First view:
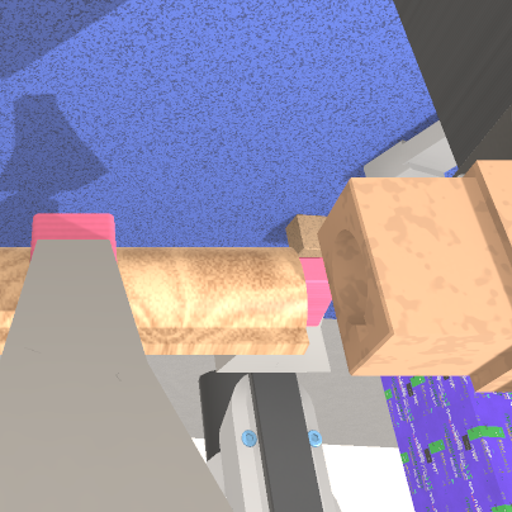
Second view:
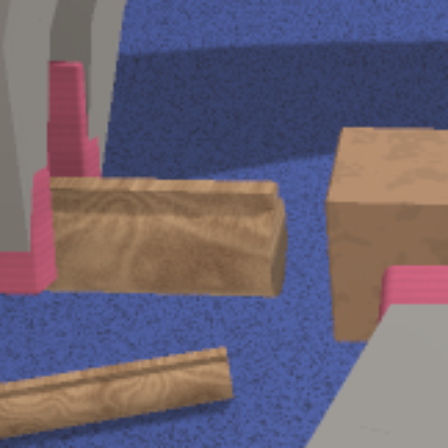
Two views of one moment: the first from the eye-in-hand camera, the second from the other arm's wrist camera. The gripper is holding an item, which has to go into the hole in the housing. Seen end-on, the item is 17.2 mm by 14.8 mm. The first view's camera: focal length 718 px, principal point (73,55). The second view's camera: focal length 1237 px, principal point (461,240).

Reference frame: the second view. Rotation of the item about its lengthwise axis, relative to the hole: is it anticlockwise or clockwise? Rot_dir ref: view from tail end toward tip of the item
Anticlockwise
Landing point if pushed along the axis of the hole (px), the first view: (341,292)
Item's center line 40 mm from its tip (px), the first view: (56,292)
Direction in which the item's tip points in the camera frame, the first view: [1.00, 0.00, 0.00]
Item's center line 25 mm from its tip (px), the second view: (111,242)
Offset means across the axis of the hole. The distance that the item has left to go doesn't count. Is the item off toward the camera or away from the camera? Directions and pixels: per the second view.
toward the camera
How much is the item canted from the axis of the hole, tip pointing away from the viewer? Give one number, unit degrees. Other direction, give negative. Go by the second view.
0
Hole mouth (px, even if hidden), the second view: (337,233)
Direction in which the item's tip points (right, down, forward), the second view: [1.00, 0.02, -0.02]
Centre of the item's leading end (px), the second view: (278,247)
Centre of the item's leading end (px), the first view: (293,292)
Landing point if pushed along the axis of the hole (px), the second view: (333,248)
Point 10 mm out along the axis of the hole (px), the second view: (271,231)
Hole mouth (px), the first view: (348,276)
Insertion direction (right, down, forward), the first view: [1.00, 0.00, 0.00]
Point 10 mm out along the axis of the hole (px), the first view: (287,276)
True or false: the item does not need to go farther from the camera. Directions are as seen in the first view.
True
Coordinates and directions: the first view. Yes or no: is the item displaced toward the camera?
No
